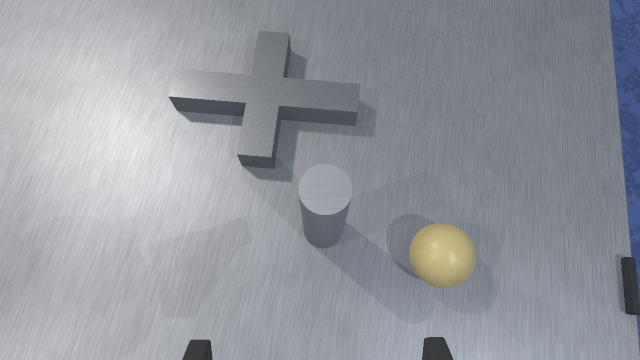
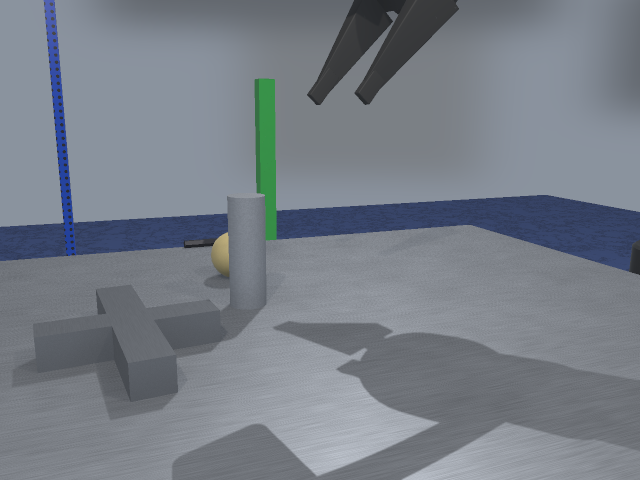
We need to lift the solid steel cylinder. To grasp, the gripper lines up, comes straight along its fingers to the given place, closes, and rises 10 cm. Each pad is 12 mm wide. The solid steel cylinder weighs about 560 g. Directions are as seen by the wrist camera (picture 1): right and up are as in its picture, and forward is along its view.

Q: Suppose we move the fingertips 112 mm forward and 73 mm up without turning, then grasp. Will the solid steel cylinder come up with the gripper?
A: No

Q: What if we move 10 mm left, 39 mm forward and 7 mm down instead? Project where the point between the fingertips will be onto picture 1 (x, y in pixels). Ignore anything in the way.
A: (294, 332)

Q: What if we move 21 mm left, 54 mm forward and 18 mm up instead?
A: (271, 266)
